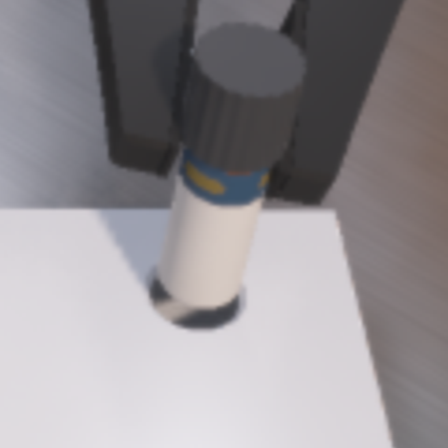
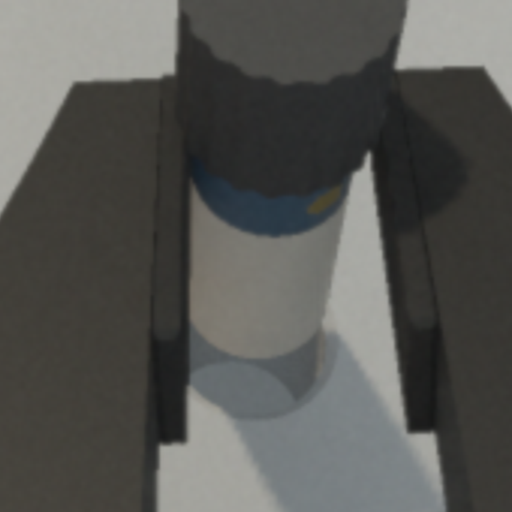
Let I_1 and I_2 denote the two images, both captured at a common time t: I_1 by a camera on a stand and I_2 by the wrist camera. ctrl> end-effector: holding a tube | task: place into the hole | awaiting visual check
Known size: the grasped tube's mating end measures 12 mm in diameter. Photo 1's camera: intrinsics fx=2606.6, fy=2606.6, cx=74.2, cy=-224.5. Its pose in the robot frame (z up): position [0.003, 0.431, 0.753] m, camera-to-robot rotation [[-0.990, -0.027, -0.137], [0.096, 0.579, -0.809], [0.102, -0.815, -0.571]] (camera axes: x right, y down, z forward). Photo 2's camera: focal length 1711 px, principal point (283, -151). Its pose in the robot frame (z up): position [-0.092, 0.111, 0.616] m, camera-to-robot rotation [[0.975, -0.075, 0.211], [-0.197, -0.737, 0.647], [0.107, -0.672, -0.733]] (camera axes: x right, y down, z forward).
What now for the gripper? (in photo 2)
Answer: Move the tube 1 mm toward the viewer. Then guide it straight in.
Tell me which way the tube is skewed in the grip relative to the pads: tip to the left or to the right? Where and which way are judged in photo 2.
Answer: Left
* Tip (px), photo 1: (198, 280)
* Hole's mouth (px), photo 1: (195, 292)
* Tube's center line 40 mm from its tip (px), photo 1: (248, 68)
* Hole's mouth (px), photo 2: (251, 335)
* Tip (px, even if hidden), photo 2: (255, 296)
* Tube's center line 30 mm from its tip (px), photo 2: (281, 90)
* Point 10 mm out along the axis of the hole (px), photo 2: (262, 277)
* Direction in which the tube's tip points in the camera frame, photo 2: [-0.07, 0.67, 0.74]
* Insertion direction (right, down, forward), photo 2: [-0.11, 0.67, 0.73]
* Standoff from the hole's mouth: 4 mm
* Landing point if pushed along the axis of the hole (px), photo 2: (251, 319)
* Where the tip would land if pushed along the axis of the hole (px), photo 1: (195, 299)
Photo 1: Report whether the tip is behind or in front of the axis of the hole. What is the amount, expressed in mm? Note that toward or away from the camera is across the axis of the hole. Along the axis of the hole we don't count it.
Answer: In front, 2 mm
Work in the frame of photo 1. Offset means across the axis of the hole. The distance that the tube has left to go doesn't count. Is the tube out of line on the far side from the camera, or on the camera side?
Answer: On the camera side, 2 mm.
